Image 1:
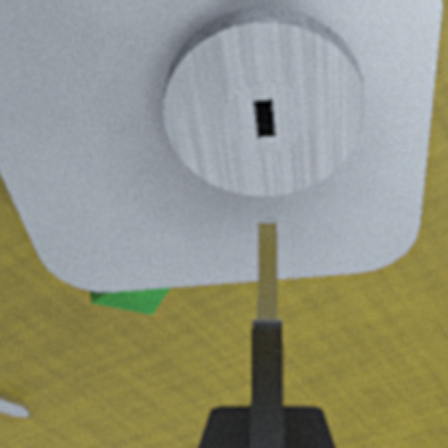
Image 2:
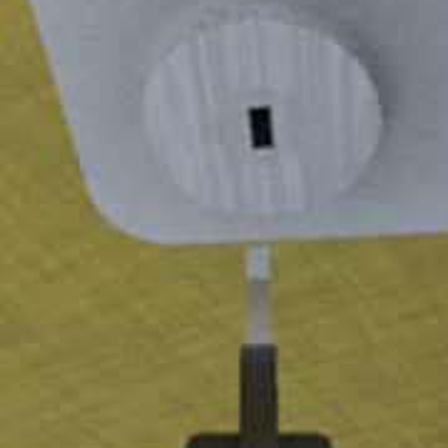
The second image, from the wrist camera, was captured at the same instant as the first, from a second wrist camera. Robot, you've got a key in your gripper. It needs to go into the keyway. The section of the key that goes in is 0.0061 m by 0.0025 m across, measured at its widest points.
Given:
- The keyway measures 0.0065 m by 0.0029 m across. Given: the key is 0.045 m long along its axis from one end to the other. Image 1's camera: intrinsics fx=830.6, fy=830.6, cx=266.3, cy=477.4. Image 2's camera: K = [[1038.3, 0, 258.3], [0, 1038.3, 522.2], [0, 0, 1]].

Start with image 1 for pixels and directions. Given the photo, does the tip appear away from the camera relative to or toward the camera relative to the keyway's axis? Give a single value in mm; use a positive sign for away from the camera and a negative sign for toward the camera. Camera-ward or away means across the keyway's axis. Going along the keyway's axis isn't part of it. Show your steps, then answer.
Image 1: tip at (267, 221), keyway at (264, 118)
Image 2: tip at (257, 252), keyway at (261, 127)
Let g be the gap along the axis, d the offset away from image 1's camera, and s the offset to the right in image 1
s ≈ -0.1 mm
In image 1 it looks 12.7 mm out along the axis: 0.62 g + 0.78 d = 12.7
In image 2 it looks 13.3 mm out along the axis: 0.66 g - 0.75 d + 0.04 s = 13.3
Solving: g = 20.3 mm, d = 0.1 mm
=> 0.1
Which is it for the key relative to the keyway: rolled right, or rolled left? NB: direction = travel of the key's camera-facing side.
right
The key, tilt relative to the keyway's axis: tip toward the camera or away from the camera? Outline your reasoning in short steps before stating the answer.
If it were straight, the key would be seen about 45° from end-on
It's seen about 49° from end-on
Its tail end leans 49 - 45 = 4° away from the camera, so its tip points toward the camera
=> toward
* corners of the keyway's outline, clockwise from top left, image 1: (252, 100), (273, 98), (276, 136), (257, 138)
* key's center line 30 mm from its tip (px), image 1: (266, 418)
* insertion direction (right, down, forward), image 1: [-0.02, -0.88, 0.47]
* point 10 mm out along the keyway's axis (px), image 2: (259, 186)
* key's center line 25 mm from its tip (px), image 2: (258, 426)
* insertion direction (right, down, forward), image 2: [0.02, -0.88, 0.47]
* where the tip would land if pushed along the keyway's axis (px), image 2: (261, 127)
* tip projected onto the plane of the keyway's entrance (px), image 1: (264, 119)
